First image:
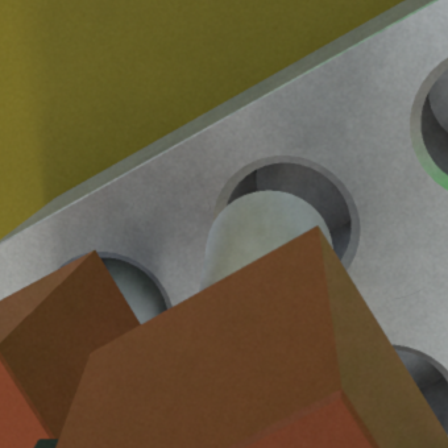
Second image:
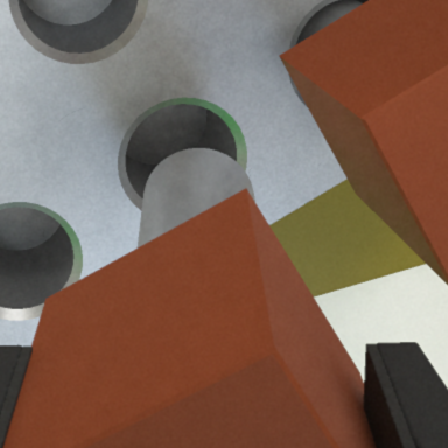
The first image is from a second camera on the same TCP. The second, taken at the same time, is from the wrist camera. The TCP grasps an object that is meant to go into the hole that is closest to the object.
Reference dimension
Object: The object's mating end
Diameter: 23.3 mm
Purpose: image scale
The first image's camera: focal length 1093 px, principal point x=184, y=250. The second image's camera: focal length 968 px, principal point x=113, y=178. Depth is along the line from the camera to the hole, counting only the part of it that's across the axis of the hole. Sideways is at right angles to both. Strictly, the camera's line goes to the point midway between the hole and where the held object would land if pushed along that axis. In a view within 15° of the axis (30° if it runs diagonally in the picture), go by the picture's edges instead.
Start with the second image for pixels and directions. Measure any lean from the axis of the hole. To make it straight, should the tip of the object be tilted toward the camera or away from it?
The tip should be tilted 5° toward the camera.
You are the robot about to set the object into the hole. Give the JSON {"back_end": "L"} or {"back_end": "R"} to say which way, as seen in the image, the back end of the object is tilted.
{"back_end": "L"}
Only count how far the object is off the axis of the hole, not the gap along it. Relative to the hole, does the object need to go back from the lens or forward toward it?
Forward toward the lens, 2 mm.
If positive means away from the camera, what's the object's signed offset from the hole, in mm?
+2 mm
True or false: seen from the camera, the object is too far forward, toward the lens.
False
